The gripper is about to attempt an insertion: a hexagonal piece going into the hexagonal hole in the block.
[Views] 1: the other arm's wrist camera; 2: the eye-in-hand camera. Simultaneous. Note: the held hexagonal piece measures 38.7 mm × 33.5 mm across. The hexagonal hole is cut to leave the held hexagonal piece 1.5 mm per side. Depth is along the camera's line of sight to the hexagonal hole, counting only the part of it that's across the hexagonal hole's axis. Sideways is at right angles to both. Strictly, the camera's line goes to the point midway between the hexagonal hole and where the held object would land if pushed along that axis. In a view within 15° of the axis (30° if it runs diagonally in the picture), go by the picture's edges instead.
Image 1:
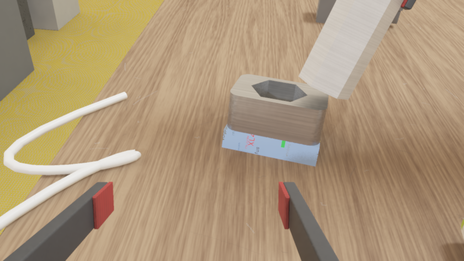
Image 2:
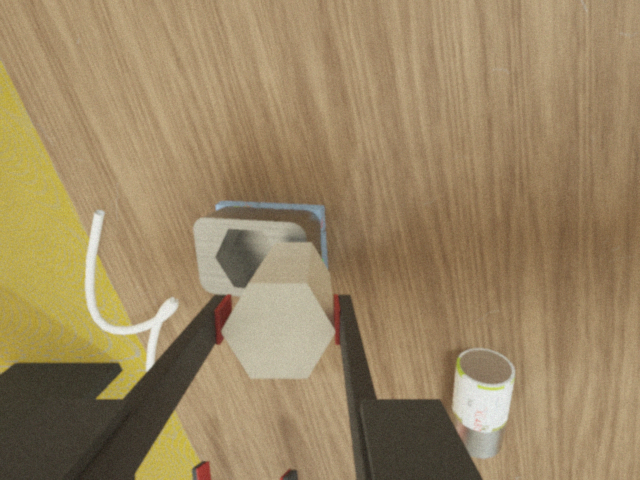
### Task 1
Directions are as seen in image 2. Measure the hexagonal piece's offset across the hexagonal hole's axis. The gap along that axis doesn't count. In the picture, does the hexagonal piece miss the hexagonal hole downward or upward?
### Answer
It misses downward in the picture.

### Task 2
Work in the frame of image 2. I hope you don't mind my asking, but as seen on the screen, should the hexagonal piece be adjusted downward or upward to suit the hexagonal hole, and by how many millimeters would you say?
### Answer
Upward, 23 mm
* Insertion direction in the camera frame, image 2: [0.28, -0.31, 0.91]

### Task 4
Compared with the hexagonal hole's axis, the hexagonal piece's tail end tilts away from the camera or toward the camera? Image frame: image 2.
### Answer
Toward

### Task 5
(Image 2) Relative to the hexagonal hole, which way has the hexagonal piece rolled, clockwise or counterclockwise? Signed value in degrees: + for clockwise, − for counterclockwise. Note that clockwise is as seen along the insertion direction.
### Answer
0
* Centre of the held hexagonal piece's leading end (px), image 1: (323, 87)
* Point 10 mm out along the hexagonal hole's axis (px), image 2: (239, 266)
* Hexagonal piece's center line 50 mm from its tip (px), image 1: (358, 20)
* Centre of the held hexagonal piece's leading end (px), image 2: (293, 273)
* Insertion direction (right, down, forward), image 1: [-0.09, 0.88, 0.47]
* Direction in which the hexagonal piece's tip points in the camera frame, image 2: [0.00, -0.15, 0.99]
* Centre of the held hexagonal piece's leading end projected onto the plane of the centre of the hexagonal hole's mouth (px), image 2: (298, 267)
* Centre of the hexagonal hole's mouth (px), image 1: (279, 90)
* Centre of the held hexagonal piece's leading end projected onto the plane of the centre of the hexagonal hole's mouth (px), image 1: (321, 98)
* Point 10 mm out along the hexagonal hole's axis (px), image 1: (281, 77)
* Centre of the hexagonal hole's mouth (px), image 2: (247, 260)

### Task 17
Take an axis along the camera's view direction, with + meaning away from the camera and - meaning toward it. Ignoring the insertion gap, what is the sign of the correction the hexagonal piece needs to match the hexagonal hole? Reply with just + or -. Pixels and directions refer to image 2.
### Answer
+

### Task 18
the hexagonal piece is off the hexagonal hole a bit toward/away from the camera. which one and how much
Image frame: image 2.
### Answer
toward, 21 mm
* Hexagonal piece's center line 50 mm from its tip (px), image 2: (286, 300)
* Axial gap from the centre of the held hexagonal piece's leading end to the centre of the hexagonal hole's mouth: 8 mm

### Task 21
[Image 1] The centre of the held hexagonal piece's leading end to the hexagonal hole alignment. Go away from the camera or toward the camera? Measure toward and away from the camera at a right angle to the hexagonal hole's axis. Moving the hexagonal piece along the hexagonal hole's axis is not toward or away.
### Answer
Away

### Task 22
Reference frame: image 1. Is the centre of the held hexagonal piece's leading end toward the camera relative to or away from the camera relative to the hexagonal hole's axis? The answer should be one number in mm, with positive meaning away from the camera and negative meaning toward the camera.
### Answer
-3

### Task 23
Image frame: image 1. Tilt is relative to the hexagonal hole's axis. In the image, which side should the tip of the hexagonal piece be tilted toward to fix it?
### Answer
Right

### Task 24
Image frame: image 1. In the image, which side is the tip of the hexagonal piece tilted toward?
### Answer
Left
